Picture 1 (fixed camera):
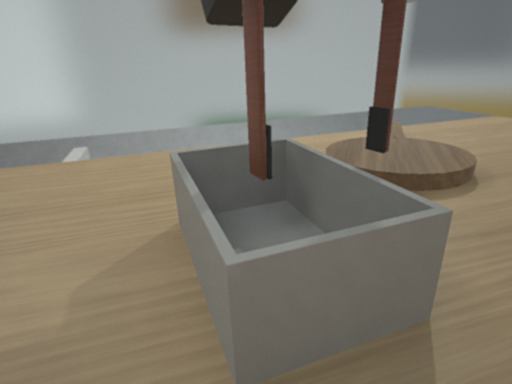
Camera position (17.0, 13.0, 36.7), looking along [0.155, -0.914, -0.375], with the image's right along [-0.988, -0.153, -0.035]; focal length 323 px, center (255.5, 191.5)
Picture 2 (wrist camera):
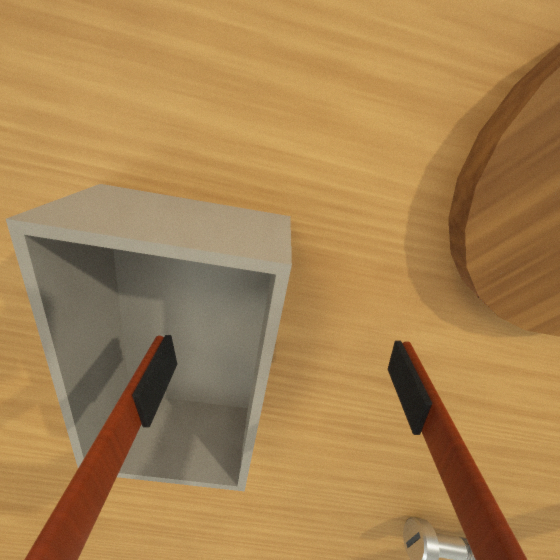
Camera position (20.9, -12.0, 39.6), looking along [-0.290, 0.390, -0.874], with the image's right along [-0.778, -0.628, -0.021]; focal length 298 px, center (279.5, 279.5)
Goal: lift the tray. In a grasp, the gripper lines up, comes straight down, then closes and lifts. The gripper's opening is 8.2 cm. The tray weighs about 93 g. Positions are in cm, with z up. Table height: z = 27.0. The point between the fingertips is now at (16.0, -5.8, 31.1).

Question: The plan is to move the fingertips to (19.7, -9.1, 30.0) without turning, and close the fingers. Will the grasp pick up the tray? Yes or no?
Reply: No

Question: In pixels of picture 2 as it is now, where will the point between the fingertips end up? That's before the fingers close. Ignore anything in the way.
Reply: (261, 217)
